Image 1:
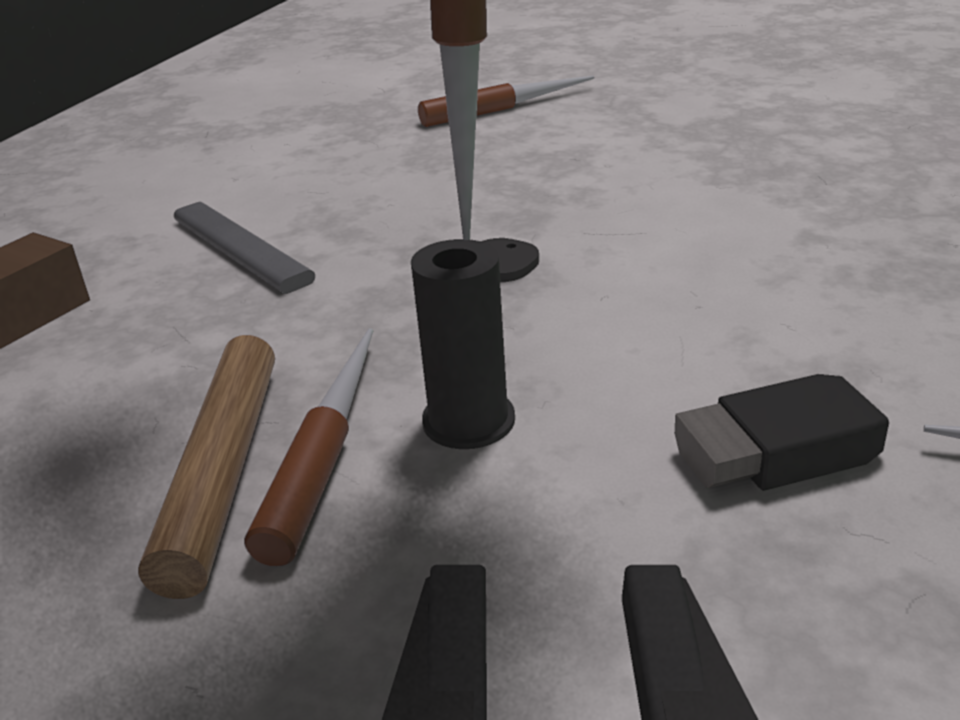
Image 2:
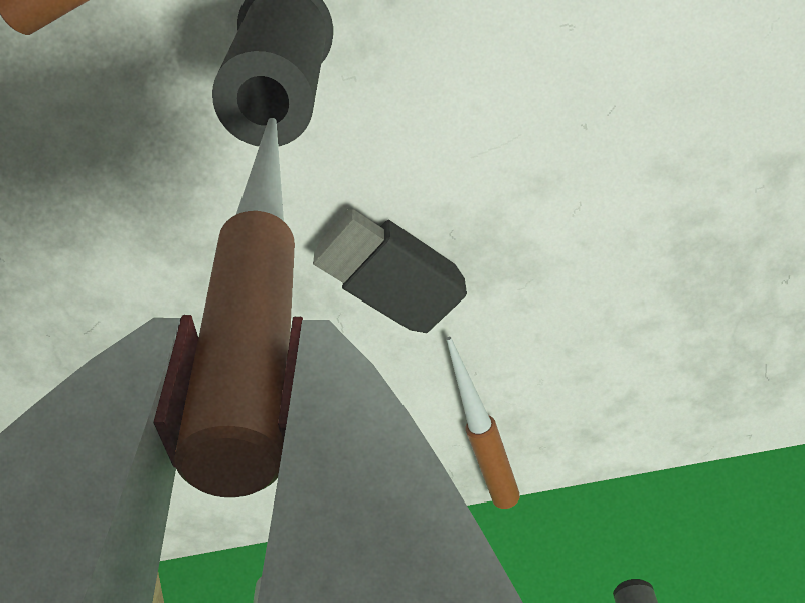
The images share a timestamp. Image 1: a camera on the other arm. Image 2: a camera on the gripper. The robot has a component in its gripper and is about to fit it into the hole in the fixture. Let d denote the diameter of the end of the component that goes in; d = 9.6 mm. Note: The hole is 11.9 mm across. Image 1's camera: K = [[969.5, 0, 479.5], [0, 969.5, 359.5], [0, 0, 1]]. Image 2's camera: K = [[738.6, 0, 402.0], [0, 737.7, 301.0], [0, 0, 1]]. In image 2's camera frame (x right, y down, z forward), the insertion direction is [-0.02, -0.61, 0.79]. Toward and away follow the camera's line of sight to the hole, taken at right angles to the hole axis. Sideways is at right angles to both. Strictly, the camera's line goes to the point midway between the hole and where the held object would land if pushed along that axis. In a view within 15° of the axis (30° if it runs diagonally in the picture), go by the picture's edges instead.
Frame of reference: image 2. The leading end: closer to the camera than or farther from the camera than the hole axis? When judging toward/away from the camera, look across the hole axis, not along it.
farther
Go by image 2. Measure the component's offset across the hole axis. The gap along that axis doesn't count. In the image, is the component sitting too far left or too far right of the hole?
Right
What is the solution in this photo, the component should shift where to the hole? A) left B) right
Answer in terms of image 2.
A
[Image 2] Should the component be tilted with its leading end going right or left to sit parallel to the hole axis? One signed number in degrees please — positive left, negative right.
-3
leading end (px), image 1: (466, 238)
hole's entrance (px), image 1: (454, 258)
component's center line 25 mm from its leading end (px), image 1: (463, 144)
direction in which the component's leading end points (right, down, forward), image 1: [0.03, 0.86, 0.50]
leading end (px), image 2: (272, 121)
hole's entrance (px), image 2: (263, 101)
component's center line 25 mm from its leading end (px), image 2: (265, 173)
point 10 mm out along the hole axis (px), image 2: (257, 119)
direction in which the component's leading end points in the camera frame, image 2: [-0.09, -0.61, 0.79]
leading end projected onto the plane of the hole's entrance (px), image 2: (274, 111)
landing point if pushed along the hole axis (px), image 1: (467, 257)
